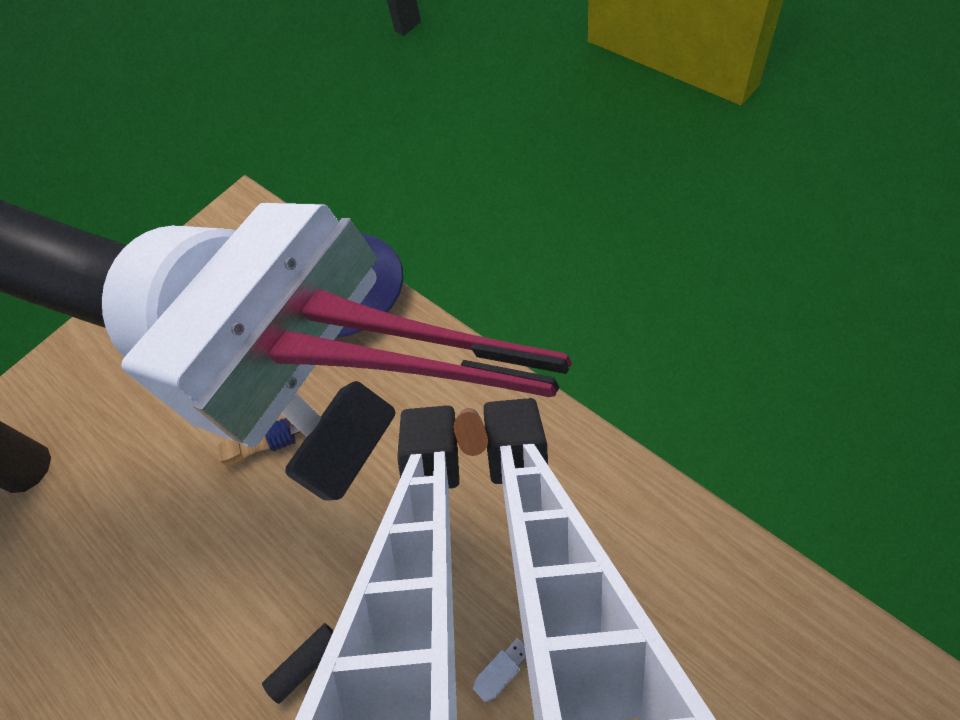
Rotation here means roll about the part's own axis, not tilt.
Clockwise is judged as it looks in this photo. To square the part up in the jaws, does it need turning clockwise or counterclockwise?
Clockwise
